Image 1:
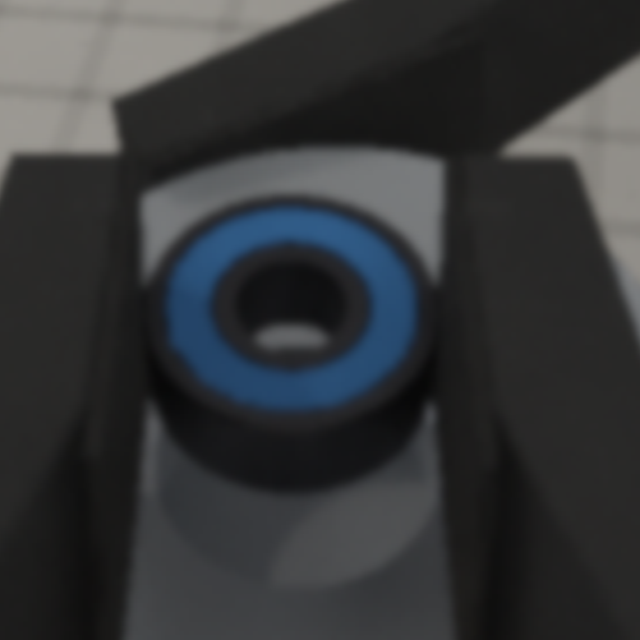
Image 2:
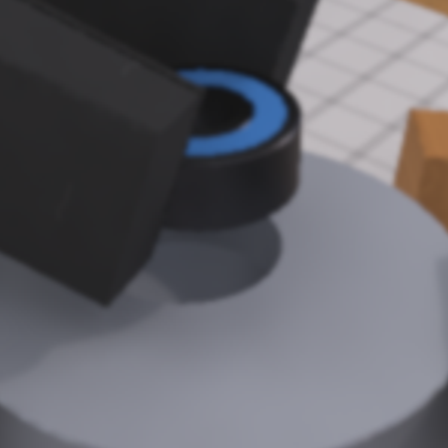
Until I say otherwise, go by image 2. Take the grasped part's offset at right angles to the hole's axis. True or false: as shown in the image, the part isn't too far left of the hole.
True

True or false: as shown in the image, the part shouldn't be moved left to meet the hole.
False
